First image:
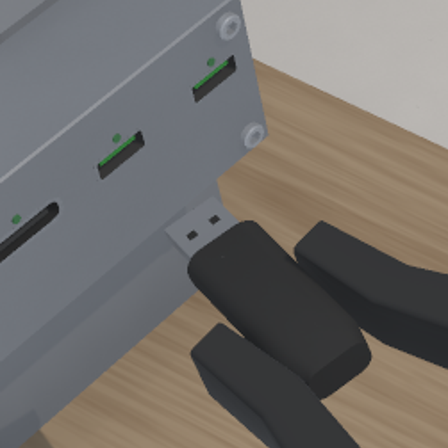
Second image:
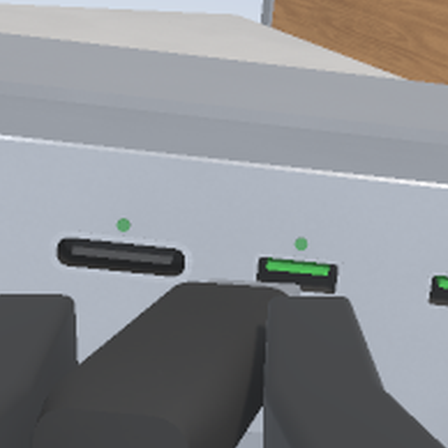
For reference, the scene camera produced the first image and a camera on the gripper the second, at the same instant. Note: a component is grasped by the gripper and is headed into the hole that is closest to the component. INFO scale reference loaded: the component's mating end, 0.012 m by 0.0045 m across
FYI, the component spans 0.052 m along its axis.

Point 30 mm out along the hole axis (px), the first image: (225,224)
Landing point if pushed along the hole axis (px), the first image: (91,151)
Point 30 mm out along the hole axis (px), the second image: (298,356)
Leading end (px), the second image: (254,297)
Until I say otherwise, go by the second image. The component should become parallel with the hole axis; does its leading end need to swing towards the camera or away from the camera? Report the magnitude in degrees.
6° towards
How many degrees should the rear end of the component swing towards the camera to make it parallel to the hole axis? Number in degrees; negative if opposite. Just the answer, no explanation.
-6
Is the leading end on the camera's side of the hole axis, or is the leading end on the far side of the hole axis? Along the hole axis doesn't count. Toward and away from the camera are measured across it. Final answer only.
Camera's side
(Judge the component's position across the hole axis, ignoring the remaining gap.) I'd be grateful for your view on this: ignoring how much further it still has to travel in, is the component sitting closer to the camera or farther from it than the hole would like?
closer
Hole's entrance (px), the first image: (121,154)
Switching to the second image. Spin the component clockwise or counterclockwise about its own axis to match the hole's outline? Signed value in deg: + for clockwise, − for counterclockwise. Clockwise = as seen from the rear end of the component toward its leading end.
6
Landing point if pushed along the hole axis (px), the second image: (260,229)
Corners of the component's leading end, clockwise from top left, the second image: (209,277), (300,284), (299,318), (209,311)
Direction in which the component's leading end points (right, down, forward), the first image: [-0.64, -0.57, 0.51]
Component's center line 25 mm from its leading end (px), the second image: (200,357)
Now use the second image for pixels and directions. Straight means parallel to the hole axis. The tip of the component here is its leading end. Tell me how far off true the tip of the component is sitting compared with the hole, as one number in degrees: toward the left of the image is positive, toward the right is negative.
-12°
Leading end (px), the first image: (191,218)
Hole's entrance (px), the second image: (297,275)
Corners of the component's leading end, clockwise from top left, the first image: (162,229), (212,194), (219,208), (170,243)
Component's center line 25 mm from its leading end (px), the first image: (260,289)
